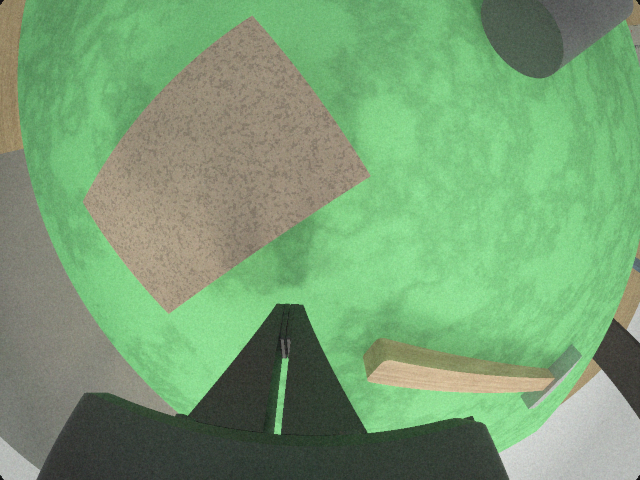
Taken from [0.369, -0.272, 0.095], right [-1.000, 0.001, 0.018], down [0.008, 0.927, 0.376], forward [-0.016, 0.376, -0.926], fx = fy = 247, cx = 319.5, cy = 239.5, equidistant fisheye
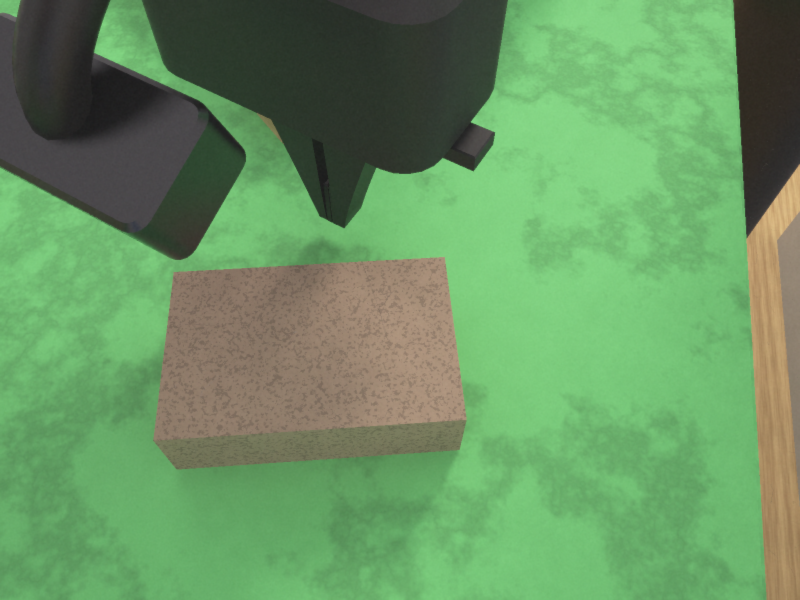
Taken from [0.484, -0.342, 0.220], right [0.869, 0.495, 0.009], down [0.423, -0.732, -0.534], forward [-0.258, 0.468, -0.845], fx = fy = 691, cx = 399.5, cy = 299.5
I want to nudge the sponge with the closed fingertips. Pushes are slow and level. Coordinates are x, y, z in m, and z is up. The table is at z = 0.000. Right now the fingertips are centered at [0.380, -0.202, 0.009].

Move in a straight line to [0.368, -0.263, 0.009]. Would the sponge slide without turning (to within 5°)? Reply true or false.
false
